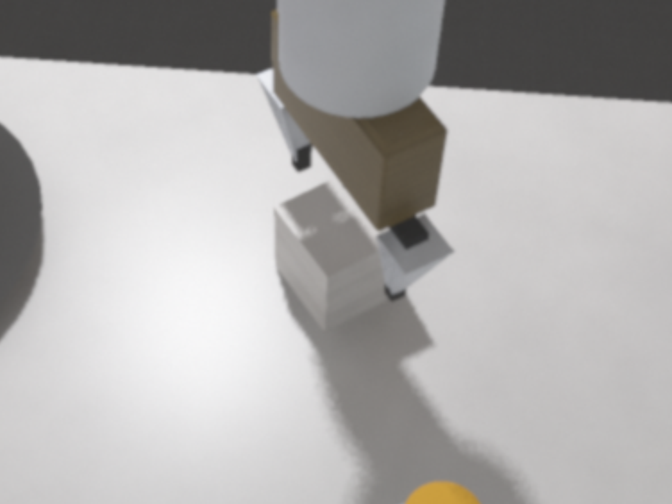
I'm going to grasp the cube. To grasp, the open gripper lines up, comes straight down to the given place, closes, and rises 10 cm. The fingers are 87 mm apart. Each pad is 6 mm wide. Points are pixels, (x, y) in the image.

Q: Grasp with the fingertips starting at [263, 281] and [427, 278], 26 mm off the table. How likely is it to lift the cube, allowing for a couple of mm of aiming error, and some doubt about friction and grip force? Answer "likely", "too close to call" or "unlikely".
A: too close to call
